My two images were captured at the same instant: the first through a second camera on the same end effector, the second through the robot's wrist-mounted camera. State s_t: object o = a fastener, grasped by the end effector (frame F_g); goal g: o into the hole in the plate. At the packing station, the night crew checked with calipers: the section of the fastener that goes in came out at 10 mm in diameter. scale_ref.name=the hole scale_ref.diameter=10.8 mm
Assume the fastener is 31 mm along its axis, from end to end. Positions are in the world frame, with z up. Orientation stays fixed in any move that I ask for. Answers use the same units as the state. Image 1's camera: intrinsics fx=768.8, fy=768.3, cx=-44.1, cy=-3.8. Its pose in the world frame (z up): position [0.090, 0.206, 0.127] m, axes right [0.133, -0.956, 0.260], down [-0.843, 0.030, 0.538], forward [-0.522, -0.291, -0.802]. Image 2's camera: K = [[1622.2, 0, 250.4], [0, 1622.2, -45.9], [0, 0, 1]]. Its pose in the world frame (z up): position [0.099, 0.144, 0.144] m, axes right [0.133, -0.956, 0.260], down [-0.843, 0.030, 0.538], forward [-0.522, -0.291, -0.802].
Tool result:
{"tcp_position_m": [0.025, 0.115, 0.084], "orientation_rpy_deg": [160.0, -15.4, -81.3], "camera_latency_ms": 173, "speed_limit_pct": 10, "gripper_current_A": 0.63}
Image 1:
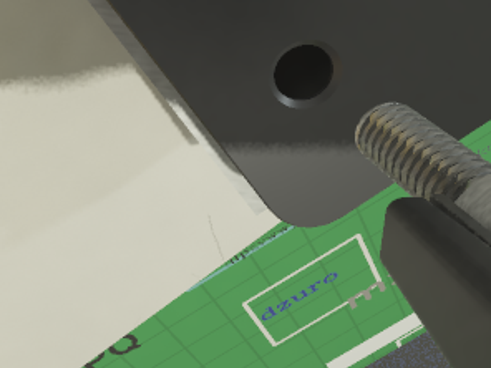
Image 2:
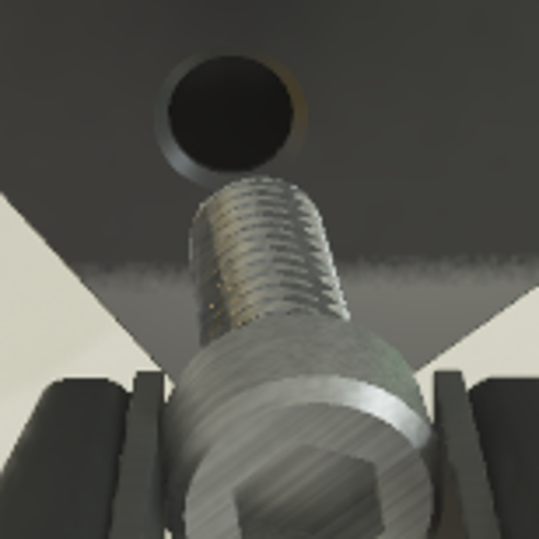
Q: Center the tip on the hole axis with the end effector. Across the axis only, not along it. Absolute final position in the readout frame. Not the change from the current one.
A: [0.025, 0.117, 0.083]
